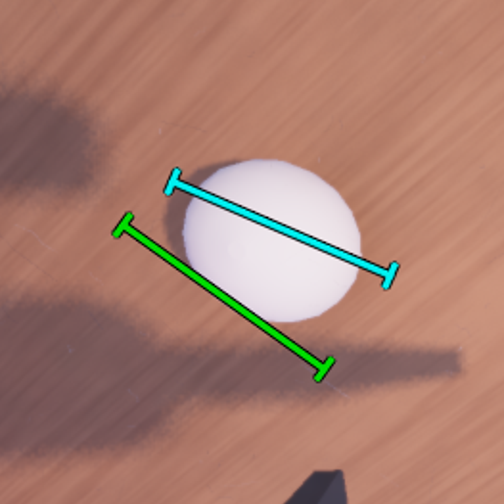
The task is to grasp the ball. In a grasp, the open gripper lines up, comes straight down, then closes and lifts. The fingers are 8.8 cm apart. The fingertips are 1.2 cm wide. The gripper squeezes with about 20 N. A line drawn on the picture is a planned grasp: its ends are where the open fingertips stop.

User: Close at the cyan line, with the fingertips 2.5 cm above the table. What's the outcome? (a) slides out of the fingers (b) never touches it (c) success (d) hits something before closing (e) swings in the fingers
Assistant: c
